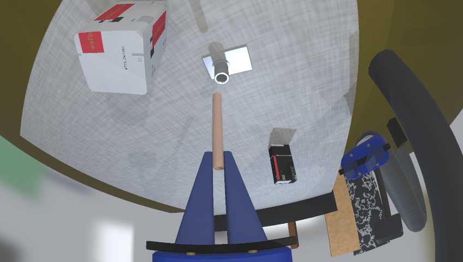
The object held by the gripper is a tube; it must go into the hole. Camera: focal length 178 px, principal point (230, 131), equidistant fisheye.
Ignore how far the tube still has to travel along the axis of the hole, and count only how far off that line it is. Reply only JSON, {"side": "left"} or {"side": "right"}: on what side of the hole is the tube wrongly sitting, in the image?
{"side": "left"}
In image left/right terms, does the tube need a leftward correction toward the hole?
No
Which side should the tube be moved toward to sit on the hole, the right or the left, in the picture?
right
